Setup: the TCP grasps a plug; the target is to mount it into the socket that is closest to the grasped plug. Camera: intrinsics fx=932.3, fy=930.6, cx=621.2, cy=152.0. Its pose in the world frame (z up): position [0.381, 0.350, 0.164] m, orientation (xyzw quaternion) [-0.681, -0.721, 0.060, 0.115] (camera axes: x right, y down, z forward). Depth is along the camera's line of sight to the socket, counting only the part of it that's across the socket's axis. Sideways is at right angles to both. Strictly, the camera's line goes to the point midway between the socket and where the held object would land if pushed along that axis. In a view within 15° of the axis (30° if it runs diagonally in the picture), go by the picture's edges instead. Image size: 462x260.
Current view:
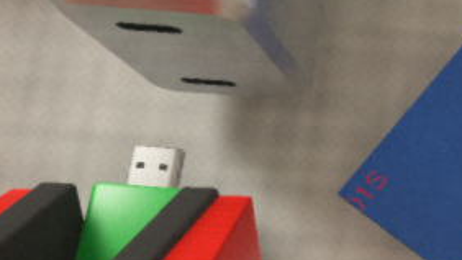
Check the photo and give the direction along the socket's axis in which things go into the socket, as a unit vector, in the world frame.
[-1.00, 0.00, 0.00]
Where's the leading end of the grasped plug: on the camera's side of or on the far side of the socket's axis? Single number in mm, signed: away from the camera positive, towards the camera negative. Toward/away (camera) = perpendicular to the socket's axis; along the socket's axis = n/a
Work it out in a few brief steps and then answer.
Tip at x=159, y=148, socket at x=208, y=82
Gap along the axis ≈ 11.0 mm
Pushed straight in, it lands at x=171, y=83
Its miss has a component of 7.3 px away from the camera
Scale that way ≈ 1.65 px/mm
Offset = 7.3 / 1.65 = 4.4 mm
=> 4.4
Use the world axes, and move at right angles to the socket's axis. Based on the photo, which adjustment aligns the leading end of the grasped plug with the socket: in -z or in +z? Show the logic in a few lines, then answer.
Move right ≈ 5.4 mm, along [0.00, 0.93, -0.37]
Move away from the camera ≈ -4.4 mm, along [0.00, -0.37, -0.93]
z: 5.4 × -0.37 + -4.4 × -0.93 = 2.1 mm
=> +z
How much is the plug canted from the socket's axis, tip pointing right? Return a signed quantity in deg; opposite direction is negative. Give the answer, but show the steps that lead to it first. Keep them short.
Tip at x=159, y=148
10 mm back along its center line: x=146, y=208
If it were straight, that would be at x=149, y=209
The difference has a component of 2.4 px left
At about 7.05 px/mm, that's 2.4 / 7.05 = 0.3 mm
Its back end leans asin(0.3 / 10) = 2° that way, so its tip points right
=> 2
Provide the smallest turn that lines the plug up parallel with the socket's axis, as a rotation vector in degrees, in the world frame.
[0, 0, 2]
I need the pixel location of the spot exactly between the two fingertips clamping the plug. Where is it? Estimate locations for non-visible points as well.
x=142, y=250
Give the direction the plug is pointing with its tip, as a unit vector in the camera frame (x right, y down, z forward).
[0.08, -0.96, 0.25]
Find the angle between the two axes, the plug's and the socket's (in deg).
2
